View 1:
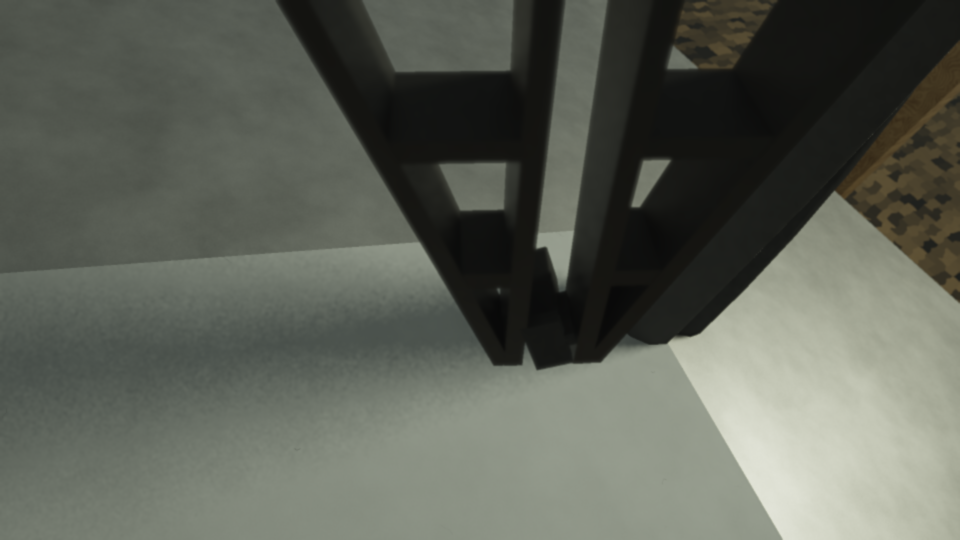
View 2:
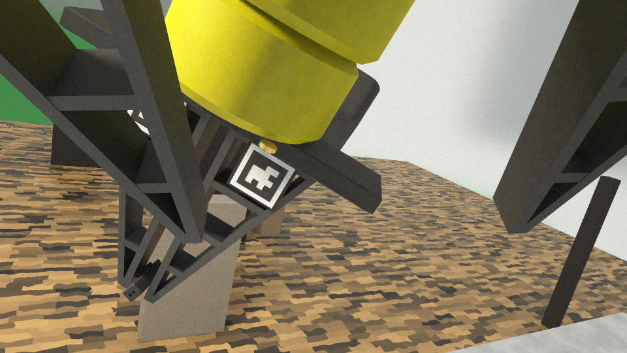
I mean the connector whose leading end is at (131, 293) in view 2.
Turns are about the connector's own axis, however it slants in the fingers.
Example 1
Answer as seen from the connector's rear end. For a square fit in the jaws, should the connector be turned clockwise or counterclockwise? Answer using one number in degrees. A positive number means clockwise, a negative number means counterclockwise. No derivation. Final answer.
18
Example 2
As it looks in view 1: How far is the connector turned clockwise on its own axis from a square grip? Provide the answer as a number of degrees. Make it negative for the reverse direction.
-18
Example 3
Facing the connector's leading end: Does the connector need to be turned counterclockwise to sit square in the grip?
Yes
